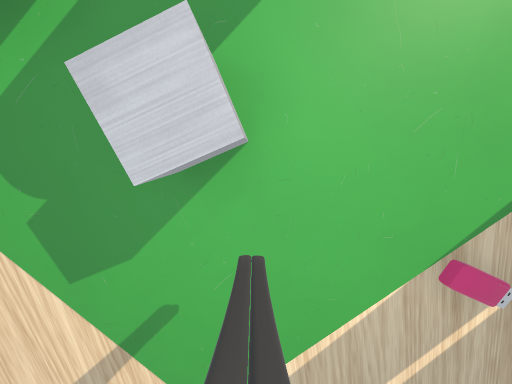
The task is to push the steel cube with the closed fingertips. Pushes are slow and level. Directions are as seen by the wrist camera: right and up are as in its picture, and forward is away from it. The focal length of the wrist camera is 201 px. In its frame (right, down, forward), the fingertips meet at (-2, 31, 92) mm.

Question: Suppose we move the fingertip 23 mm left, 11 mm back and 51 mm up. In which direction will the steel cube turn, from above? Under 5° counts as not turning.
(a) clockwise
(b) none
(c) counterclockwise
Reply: b

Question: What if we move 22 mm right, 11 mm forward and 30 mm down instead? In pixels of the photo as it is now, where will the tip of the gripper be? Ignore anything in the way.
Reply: (295, 310)
